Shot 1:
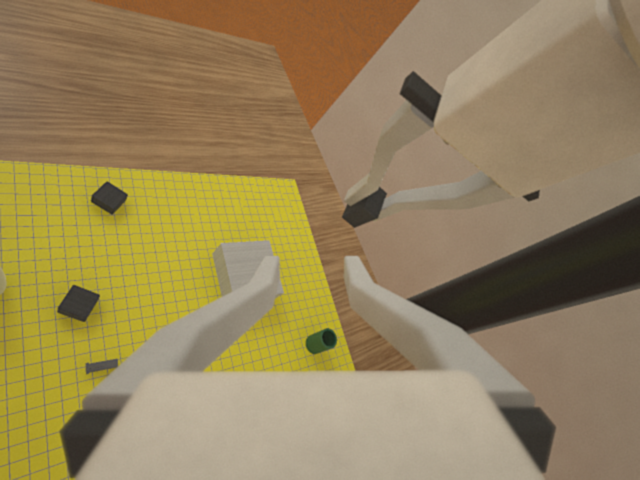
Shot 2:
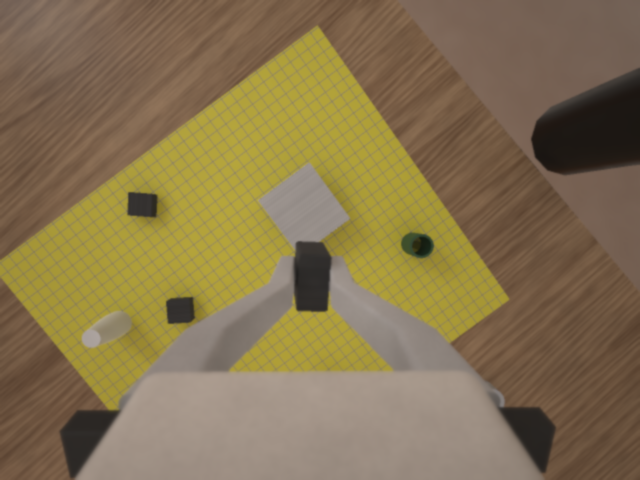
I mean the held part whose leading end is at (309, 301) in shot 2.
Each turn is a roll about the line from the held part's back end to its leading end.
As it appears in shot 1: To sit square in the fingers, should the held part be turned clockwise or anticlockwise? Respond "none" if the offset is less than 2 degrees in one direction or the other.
Anticlockwise
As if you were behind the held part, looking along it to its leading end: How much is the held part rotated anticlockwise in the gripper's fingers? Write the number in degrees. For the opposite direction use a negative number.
+5.9
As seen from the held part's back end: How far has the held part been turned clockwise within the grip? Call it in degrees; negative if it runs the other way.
-5.9
